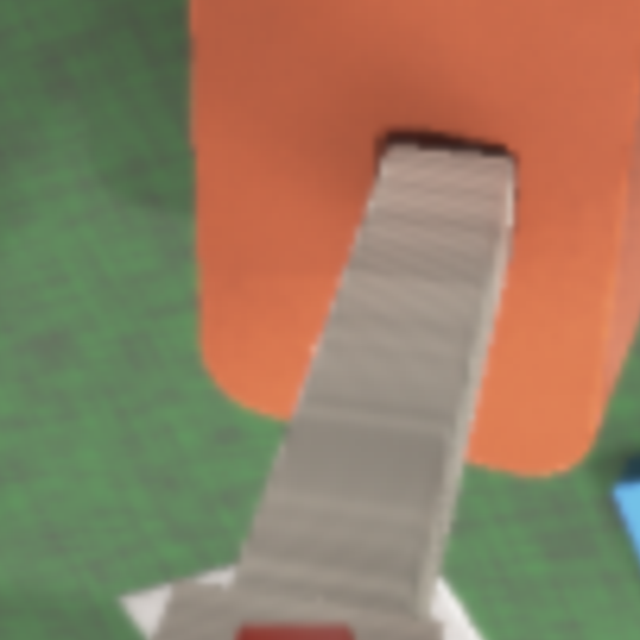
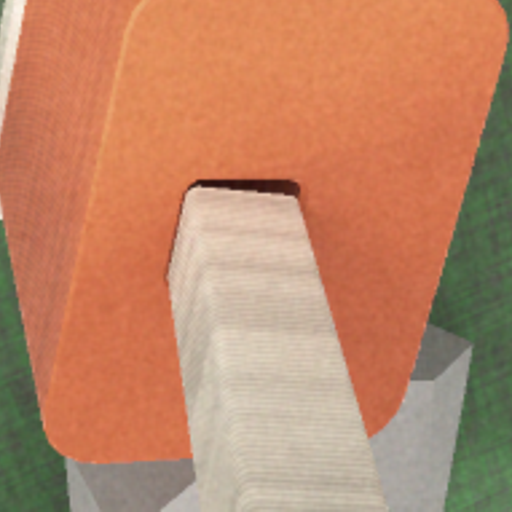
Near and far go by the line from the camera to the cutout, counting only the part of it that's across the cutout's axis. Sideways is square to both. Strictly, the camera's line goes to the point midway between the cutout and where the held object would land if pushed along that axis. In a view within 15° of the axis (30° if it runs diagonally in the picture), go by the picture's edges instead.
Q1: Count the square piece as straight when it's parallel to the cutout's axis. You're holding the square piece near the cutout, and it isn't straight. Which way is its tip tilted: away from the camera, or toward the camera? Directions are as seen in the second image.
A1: away
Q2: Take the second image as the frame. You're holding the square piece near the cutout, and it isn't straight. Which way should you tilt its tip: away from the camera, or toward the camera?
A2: toward
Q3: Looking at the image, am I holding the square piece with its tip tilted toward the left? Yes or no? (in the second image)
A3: No
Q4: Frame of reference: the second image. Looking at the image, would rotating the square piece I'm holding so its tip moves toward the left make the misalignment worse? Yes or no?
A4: No
